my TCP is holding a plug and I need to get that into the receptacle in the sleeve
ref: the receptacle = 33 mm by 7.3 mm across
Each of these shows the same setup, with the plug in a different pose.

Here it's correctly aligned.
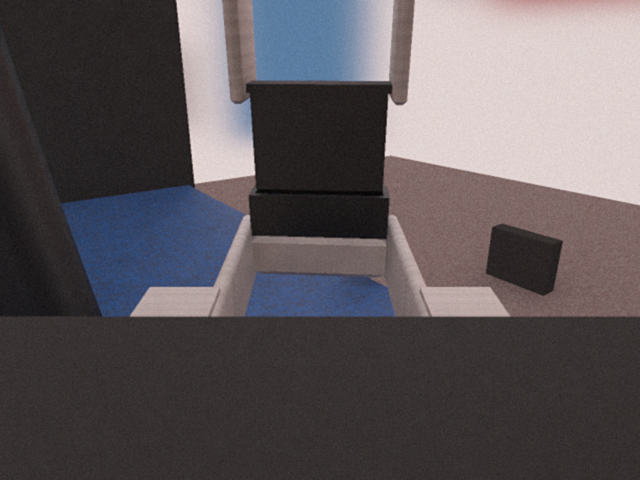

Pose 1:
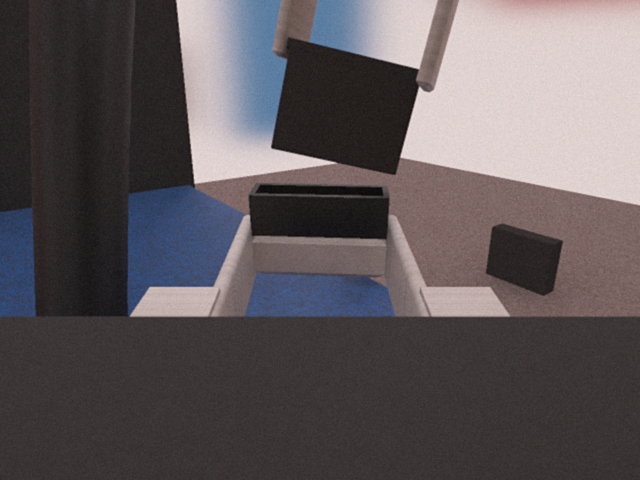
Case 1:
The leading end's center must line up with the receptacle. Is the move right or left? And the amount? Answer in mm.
left, 3.4 mm

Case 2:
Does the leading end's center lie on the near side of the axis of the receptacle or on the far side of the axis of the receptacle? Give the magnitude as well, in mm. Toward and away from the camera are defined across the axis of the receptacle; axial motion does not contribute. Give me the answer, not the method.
far side, 2.0 mm

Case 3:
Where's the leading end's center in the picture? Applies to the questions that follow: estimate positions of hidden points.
(332, 160)

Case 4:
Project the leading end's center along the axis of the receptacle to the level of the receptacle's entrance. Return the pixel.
(332, 187)

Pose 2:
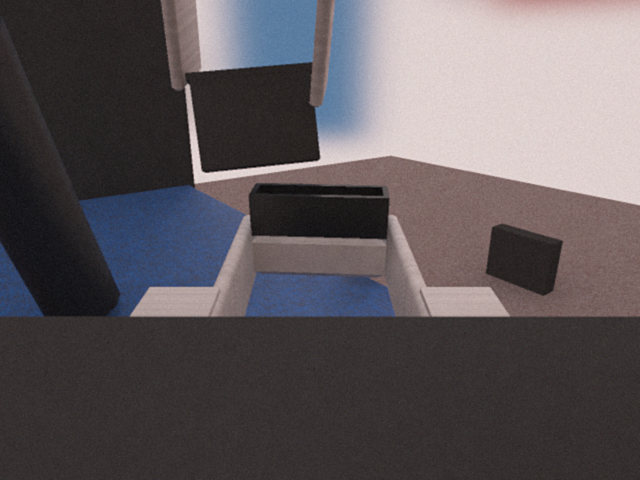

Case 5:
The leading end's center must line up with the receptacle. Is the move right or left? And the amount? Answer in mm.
right, 15.3 mm

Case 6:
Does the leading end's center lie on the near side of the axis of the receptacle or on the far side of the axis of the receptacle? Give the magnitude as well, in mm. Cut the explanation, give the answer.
far side, 11.4 mm

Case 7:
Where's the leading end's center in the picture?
(262, 166)

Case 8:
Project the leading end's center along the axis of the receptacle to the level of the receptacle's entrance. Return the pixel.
(262, 178)

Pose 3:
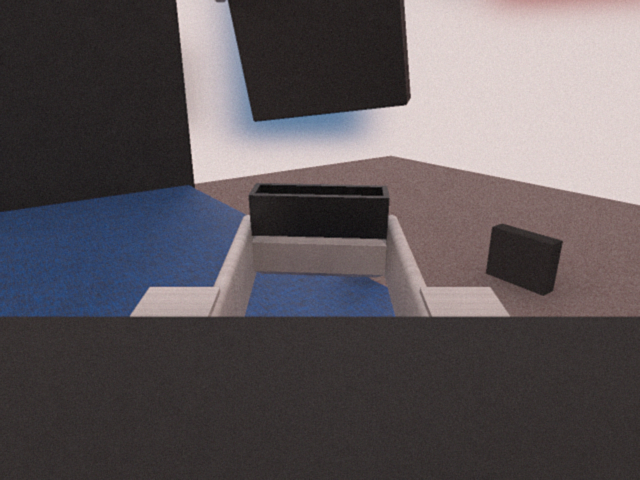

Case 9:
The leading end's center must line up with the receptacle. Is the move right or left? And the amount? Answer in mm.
left, 2.5 mm

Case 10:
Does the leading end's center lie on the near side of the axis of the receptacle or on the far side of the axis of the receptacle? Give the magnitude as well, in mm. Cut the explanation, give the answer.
near side, 16.6 mm

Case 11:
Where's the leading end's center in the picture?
(330, 111)

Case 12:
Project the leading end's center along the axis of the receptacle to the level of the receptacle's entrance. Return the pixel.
(329, 213)

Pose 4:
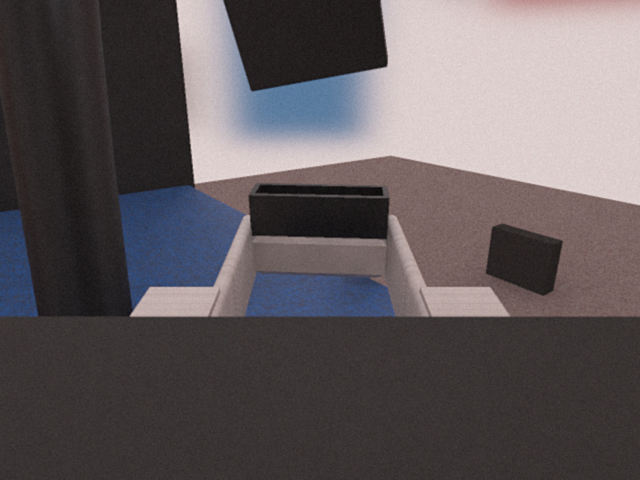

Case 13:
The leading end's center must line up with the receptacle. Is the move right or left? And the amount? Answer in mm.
right, 0.1 mm

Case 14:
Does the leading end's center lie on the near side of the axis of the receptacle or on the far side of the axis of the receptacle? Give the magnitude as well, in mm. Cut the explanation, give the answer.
near side, 0.2 mm

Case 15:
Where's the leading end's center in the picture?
(319, 75)

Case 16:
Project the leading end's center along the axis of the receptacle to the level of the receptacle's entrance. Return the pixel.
(319, 190)

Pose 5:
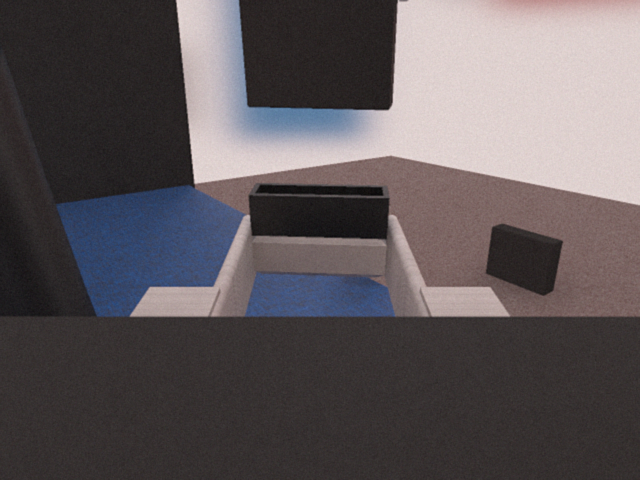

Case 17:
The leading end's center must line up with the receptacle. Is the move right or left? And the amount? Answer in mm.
0.0 mm

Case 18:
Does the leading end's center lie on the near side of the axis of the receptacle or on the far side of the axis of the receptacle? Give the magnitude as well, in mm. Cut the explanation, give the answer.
near side, 6.9 mm

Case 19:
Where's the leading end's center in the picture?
(319, 106)

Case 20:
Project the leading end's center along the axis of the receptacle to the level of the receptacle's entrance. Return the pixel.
(319, 199)

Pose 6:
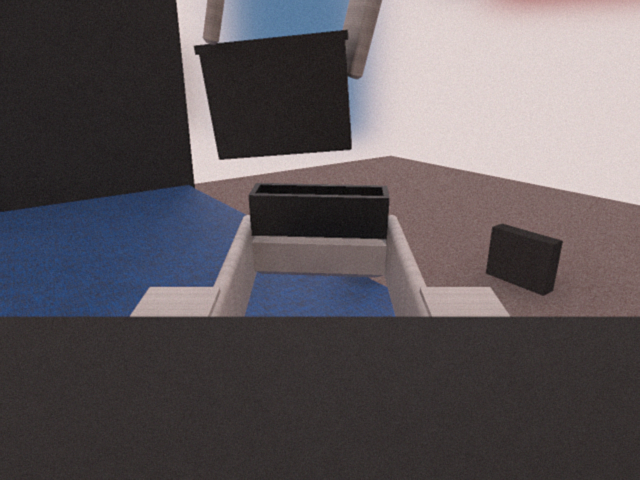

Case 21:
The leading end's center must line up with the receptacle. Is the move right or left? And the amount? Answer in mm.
right, 8.3 mm

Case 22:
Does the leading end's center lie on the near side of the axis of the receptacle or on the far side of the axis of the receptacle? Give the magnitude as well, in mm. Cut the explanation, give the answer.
near side, 2.5 mm

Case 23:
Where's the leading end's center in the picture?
(286, 152)

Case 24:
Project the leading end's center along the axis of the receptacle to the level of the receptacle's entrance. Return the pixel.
(287, 193)

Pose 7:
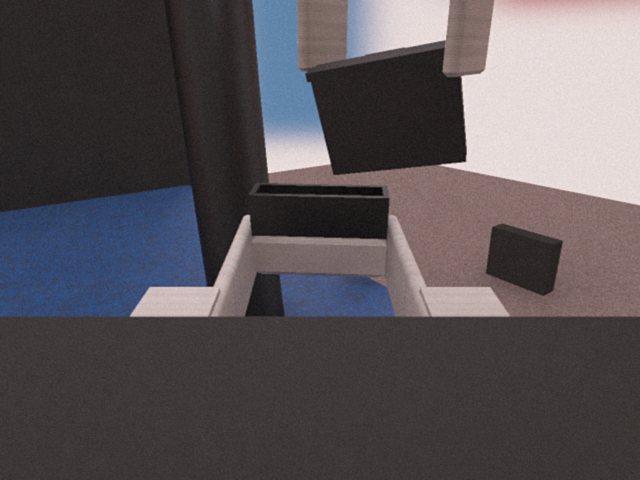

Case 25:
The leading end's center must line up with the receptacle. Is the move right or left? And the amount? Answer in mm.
left, 19.8 mm

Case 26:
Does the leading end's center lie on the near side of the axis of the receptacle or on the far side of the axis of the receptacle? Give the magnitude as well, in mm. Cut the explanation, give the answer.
near side, 1.5 mm

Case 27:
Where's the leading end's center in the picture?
(398, 163)

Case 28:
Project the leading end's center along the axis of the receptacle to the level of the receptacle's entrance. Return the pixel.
(396, 194)
